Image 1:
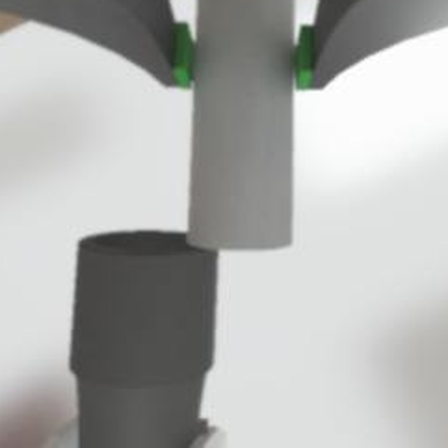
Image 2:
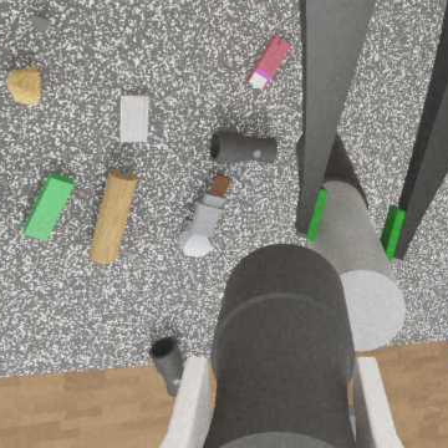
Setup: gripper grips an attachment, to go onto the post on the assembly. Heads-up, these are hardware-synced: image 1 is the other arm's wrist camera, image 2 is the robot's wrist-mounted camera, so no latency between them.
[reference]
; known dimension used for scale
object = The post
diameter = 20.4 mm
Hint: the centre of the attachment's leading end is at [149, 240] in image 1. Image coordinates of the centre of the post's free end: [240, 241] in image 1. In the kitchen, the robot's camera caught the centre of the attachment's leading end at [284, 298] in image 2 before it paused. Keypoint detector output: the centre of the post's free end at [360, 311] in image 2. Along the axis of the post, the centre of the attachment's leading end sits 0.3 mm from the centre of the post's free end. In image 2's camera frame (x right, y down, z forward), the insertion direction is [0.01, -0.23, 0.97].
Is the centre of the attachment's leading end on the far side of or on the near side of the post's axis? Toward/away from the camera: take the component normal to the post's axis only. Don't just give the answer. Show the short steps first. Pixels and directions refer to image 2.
Image 2: leading end at [284, 298], post at [360, 311]
Image 1: leading end at [149, 240], post at [240, 241]
Let g be the gap along the axis, d the offset away from image 2's camera, and s the offset to the right in image 2
s ≈ -16.7 mm
In image 2 it looks -6.3 mm out along the axis: 0.52 g + 0.85 d + 0.11 s = -6.3
In image 1 it looks 0.0 mm out along the axis: 0.99 g - 0.14 d + 0.06 s = 0.0
Solving: g = 0.2 mm, d = -5.4 mm
Final answer: near side
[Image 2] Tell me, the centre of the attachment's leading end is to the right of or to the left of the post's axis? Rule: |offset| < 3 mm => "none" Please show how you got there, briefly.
Leading end at [284, 298], post at [360, 311]
Gap along the axis ≈ 0.3 mm
Pushed straight on, it lands at [284, 298]
Its miss has a component of 74.0 px left
Scale that way ≈ 4.42 px/mm
Offset = 74.0 / 4.42 = 16.7 mm
Final answer: left
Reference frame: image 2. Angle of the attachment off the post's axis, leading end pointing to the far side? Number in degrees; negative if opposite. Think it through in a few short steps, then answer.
Leading end at [284, 298]
30 mm back along its center line: [282, 387]
If it were straight, that would be at [283, 386]
The difference has a component of 0.4 px to the far side
At about 5.08 px/mm, that's 0.4 / 5.08 = 0.1 mm
Its rear end leans asin(0.1 / 30) = 0° that way
Final answer: 0
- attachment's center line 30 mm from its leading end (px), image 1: [140, 406]
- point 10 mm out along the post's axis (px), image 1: [238, 296]
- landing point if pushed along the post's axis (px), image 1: [149, 238]
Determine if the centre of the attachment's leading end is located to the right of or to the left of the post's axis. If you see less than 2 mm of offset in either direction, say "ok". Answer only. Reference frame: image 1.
left
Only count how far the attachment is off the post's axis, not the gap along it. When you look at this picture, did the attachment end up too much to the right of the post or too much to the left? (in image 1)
left
